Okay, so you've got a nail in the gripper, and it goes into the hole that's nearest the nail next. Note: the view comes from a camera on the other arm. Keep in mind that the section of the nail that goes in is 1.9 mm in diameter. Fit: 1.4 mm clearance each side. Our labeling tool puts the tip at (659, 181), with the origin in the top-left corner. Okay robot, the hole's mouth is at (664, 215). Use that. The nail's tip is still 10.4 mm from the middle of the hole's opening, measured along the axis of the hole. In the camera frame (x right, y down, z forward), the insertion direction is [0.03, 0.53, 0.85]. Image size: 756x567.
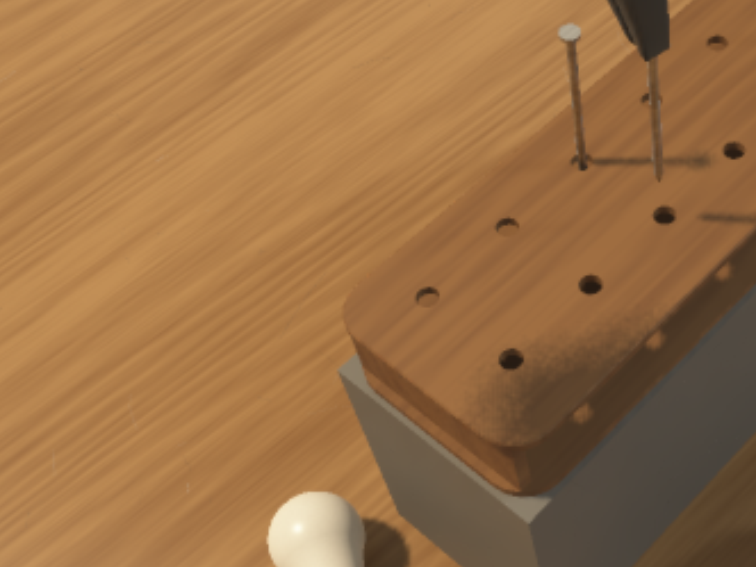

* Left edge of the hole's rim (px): (652, 215)
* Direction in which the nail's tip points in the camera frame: [0.05, 0.50, 0.87]
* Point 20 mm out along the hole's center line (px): (663, 146)
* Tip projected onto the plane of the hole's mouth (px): (659, 216)
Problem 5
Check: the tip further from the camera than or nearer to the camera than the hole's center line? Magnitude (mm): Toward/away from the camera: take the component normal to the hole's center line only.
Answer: Nearer, 0.3 mm
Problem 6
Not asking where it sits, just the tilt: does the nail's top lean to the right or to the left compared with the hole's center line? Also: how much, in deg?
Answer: Left, 1°
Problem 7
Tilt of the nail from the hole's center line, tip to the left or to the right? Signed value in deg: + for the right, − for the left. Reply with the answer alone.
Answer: 1
